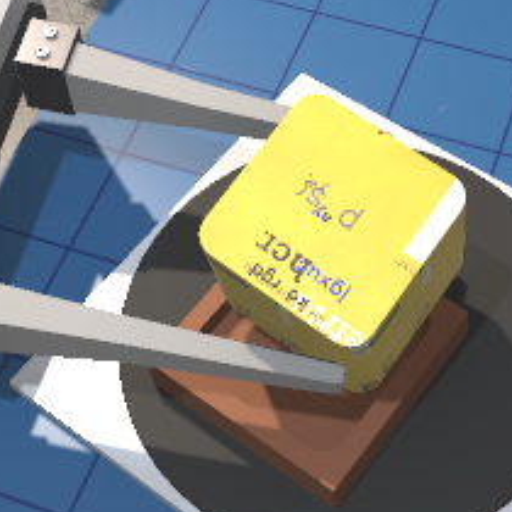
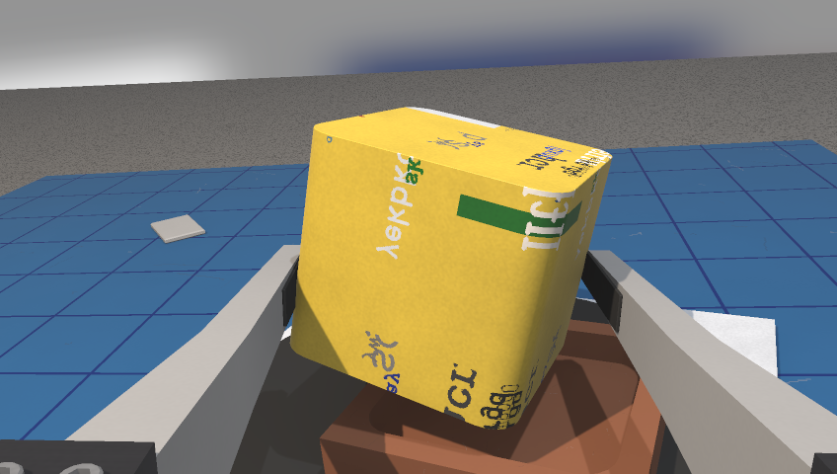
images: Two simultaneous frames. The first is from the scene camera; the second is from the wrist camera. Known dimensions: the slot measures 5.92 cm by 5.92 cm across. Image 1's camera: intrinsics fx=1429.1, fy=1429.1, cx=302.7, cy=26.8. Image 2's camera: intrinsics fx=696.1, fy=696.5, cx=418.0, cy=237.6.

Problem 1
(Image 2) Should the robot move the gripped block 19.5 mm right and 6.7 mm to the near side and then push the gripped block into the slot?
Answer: No. Tilt the gripped block's back end 14 deg left, pivoting on its leading end. Then make that move, and slide it straight in.
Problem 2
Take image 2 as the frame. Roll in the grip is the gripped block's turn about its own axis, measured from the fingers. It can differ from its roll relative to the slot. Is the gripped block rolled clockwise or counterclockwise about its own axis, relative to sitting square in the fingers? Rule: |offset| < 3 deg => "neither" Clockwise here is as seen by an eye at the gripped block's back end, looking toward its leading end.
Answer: Clockwise
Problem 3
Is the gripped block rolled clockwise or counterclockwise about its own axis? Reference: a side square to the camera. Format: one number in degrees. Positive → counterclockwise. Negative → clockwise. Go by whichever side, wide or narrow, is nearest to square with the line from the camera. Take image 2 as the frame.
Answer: -18
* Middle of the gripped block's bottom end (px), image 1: (343,273)
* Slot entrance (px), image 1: (308,336)
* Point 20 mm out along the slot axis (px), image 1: (305,303)
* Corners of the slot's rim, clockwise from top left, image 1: (291,225), (440,316), (328,461), (176,356)
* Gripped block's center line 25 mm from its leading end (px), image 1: (338,247)
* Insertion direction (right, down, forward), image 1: [0.05, 0.66, 0.75]
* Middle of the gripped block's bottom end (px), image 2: (435,340)
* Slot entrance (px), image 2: (514,380)
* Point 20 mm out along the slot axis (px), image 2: (511,310)
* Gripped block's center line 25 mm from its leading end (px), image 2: (452,252)
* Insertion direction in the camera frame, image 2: [0.08, 0.93, 0.36]
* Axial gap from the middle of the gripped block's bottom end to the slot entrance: 9.0 mm
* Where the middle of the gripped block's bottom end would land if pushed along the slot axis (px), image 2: (438,370)
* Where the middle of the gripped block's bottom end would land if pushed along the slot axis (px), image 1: (344,288)
